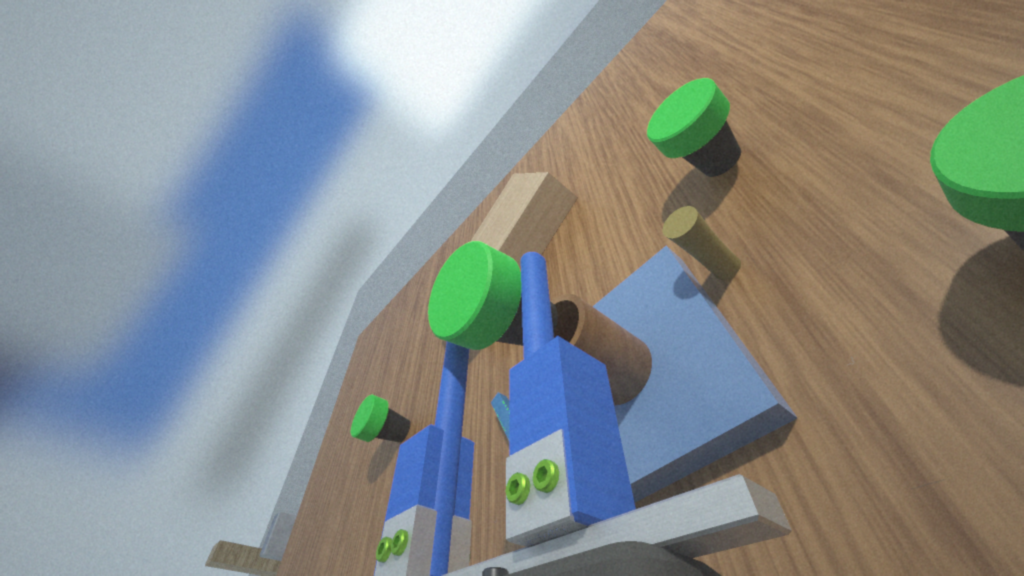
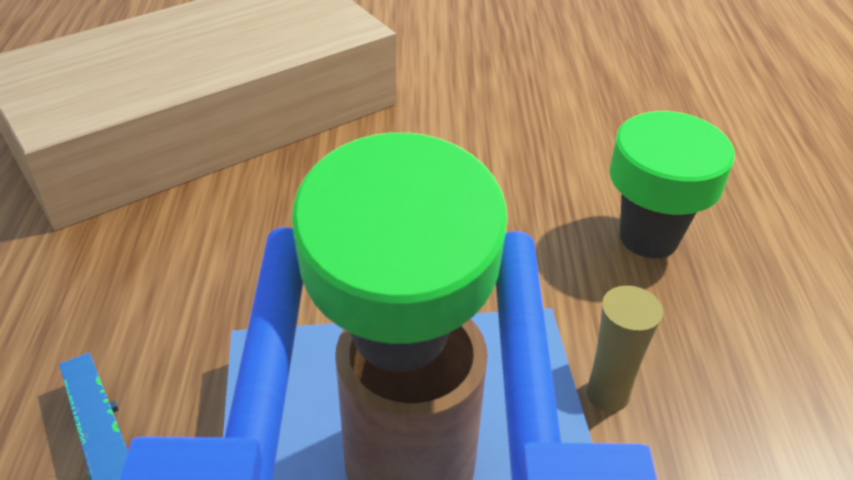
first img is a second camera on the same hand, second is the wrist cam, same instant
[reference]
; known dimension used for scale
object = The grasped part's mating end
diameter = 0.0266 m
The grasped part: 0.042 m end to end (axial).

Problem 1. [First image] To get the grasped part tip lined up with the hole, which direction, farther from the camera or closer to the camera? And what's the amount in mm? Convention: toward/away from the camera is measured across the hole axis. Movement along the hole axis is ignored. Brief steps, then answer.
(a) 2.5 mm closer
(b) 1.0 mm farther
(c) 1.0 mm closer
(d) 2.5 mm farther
The first image: leading end at (538, 323), hole at (554, 329)
The second image: leading end at (400, 328), hole at (411, 351)
Let g be the gap along the axis, d the offset away from the first image's camera, and s the offset downward in the first image
s ≈ 1.3 mm
In the first image it looks 6.6 mm out along the axis: 0.82 g + 0.57 d = 6.6
In the second image it looks -2.5 mm across the axis (right is positive): -0.59 d - 0.81 s = -2.5
Solving: g = 6.3 mm, d = 2.5 mm
So: a

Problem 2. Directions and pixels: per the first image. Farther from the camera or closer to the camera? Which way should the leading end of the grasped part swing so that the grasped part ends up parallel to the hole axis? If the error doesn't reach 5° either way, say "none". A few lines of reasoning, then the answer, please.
If it were straight, the grasped part would be seen about 58° from end-on
It's seen about 49° from end-on
Its back end leans 58 - 49 = 9° closer to the camera, so its leading end points farther from the camera
So: closer

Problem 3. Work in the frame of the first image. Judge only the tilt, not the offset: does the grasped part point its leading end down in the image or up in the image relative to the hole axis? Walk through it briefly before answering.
Leading end at (538, 323)
30 mm back along its center line: (482, 299)
If it were straight, that would be at (481, 288)
The difference has a component of 9.0 px down in the image
At about 2.67 px/mm, that's 9.0 / 2.67 = 3.4 mm
Its back end leans asin(3.4 / 30) = 7° that way, so its leading end points up in the image
So: up

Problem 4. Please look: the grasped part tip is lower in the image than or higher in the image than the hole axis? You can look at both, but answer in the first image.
lower
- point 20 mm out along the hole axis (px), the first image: (518, 306)
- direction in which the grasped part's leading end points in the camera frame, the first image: [0.74, 0.34, 0.58]
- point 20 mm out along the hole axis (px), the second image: (412, 288)
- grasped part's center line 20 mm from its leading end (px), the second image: (400, 277)
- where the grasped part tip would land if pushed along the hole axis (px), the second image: (400, 347)
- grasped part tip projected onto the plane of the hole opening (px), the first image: (549, 330)
